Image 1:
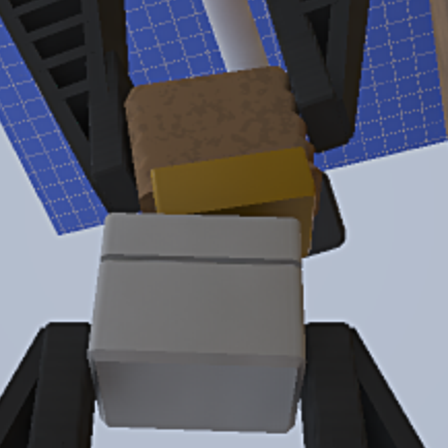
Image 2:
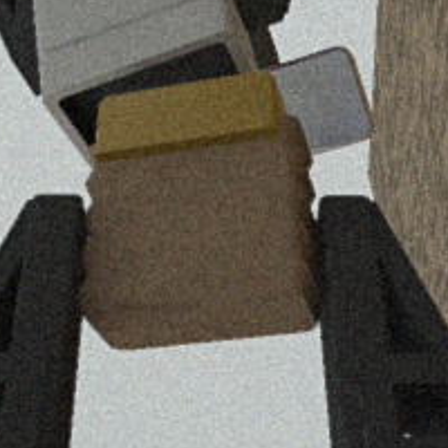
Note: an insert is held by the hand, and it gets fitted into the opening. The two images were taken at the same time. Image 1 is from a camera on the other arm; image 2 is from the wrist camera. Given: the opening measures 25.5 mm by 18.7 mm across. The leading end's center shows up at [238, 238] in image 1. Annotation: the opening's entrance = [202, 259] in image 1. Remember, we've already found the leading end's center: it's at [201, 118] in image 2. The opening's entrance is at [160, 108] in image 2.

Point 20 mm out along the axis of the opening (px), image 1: [206, 163]
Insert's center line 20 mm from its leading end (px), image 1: [217, 145]
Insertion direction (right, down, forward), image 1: [-0.05, 0.78, -0.62]
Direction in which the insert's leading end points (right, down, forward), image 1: [0.14, 0.79, -0.60]
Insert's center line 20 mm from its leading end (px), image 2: [201, 244]
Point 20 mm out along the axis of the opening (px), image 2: [182, 221]
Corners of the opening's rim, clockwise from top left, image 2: [54, 100], [224, 39], [260, 116], [104, 170]
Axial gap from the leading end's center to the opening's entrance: 4.8 mm
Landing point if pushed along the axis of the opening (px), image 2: [195, 93]
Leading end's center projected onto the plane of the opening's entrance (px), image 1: [238, 263]

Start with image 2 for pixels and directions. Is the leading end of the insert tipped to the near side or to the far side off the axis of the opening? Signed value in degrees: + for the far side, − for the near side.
-4

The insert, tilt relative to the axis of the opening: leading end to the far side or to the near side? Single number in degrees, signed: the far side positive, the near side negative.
-4

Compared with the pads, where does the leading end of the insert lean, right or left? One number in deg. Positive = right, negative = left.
0

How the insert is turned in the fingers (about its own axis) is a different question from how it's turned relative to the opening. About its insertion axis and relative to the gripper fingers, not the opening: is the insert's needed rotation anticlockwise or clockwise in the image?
clockwise

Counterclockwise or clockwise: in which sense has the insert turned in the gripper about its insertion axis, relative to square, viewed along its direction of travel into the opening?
Counterclockwise

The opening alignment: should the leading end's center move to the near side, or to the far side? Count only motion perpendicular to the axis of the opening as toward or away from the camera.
Far side

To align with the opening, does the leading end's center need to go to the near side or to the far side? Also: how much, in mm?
Far side, 1.8 mm

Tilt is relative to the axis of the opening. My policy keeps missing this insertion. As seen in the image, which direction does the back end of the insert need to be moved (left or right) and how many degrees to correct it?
Right, 11 degrees

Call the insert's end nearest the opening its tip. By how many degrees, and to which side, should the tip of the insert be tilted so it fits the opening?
11° to the left
